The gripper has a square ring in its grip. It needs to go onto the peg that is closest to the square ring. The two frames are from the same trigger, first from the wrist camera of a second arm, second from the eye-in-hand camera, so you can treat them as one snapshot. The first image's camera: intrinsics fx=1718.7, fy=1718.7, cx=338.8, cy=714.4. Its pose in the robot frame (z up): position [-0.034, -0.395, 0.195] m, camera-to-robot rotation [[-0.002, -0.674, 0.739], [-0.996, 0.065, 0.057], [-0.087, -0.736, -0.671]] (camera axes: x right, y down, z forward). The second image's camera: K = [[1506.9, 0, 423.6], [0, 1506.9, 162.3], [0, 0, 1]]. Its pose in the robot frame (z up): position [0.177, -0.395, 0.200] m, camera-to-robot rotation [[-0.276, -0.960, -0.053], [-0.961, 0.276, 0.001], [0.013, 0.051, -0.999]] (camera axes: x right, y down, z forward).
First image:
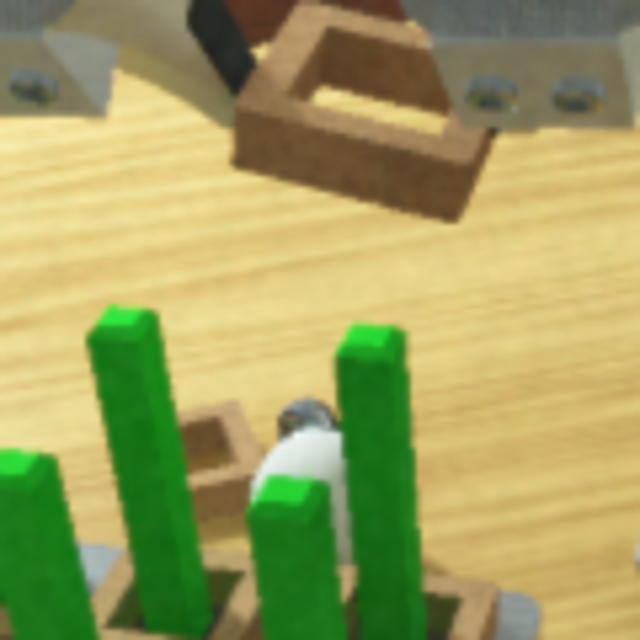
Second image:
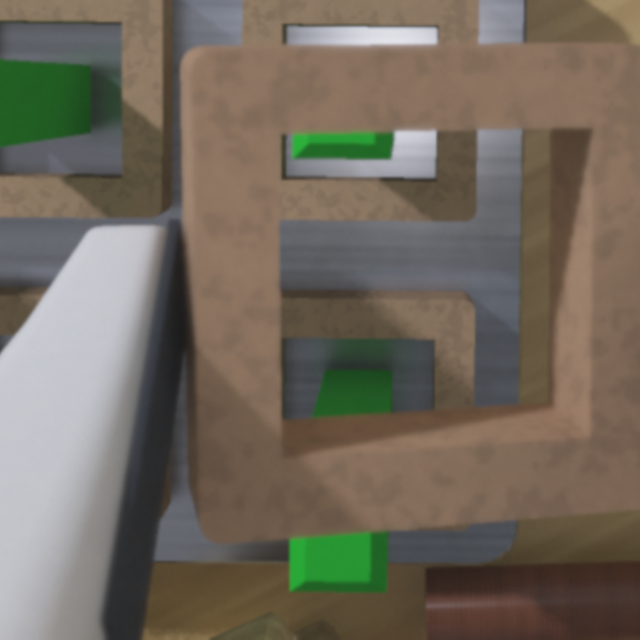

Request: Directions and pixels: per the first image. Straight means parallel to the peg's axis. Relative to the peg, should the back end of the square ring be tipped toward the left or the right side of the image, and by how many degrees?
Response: Toward the left side, 11 degrees
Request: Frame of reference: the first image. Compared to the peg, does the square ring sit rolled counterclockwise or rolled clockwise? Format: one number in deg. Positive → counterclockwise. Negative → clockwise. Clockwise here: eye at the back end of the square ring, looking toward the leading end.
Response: 1
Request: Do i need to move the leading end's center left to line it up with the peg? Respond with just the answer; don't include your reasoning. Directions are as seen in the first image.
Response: Yes
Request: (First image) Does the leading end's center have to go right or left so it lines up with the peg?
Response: Left
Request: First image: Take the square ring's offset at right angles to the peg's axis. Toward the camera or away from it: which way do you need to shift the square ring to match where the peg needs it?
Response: Away
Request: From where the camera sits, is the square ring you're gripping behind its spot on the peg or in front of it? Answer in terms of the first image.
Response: In front
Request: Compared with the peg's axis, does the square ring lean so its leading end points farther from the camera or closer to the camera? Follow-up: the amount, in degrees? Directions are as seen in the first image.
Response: Farther, 7°
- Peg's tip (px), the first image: (368, 334)
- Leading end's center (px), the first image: (372, 140)
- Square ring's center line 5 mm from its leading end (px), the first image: (377, 101)
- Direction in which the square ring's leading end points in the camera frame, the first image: [-0.11, 0.66, 0.75]
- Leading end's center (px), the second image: (408, 267)
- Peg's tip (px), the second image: (341, 110)
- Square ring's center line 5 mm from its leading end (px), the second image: (427, 281)
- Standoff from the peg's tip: 32.2 mm
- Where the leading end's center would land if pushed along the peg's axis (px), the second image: (407, 220)
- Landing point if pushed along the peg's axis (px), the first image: (390, 372)
